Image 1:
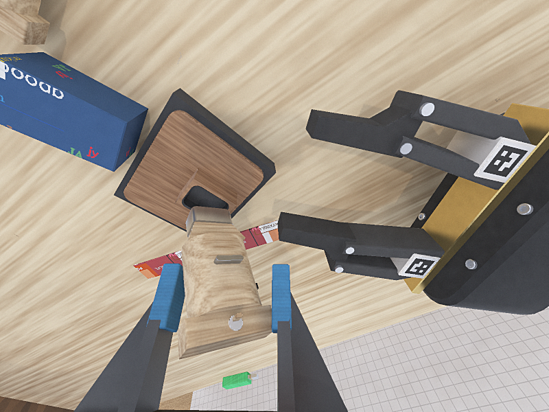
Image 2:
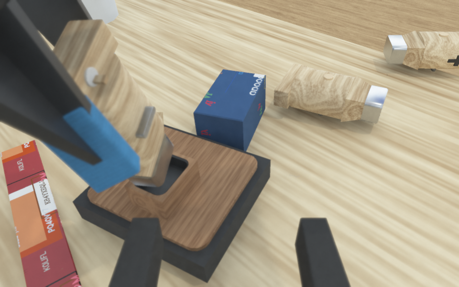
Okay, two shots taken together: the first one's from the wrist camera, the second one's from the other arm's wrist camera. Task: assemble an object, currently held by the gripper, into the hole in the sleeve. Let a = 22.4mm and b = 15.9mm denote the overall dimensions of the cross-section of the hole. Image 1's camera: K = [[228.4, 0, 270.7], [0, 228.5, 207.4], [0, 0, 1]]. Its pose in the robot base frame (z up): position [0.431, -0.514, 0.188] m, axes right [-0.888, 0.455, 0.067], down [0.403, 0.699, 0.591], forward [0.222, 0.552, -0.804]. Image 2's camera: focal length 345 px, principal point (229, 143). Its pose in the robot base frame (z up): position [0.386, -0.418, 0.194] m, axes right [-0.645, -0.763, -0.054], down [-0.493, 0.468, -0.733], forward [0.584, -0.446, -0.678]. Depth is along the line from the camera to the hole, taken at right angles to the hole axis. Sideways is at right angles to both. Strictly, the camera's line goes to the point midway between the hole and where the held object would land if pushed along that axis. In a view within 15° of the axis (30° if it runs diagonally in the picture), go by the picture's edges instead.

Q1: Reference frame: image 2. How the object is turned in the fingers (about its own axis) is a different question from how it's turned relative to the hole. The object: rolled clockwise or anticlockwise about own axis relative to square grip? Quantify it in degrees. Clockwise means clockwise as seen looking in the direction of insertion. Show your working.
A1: Across its tip, its midline runs from (147, 185) to (160, 143)
Square in the fingers, that would run from (158, 184) to (149, 145)
So it's rolled about 29° clockwise
Answer: clockwise, 29°

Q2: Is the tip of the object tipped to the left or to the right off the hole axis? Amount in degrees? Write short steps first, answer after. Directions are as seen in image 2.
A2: Tip at (154, 164)
50 mm back along its center line: (90, 96)
If it were straight, that would be at (124, 62)
The difference has a component of 41.0 px to the left
At about 3.16 px/mm, that's 41.0 / 3.16 = 13.0 mm
Its rear end leans asin(13.0 / 50) = 15° that way, so its tip points to the right
Answer: right, 15°

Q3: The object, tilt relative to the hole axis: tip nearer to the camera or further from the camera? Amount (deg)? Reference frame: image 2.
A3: further, 13°

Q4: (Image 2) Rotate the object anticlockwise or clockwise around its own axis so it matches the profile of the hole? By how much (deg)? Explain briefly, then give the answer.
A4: Across its tip, its midline runs from (147, 185) to (160, 143)
Matched to the hole, that would run from (142, 184) to (165, 144)
So it's rolled about 15° anticlockwise
Answer: clockwise, 15°

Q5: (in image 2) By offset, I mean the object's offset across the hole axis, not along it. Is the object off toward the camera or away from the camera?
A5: toward the camera

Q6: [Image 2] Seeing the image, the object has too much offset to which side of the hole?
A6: The left

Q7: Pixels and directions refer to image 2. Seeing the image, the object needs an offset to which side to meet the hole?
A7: The right
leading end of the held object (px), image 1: (207, 216)
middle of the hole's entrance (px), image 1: (205, 204)
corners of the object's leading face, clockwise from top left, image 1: (192, 205), (229, 209), (221, 225), (185, 223)
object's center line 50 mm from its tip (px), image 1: (225, 305)
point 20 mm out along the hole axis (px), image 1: (199, 227)
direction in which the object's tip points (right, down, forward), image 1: [-0.31, -0.73, 0.60]
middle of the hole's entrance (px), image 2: (161, 172)
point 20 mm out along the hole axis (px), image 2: (153, 140)
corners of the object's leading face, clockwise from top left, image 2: (146, 142), (174, 144), (162, 187), (132, 184)
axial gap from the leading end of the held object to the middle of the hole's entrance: 8.4 mm
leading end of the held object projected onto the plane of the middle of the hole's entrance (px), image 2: (157, 176)
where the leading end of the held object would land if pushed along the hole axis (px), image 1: (210, 207)

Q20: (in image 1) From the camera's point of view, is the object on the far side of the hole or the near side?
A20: The far side
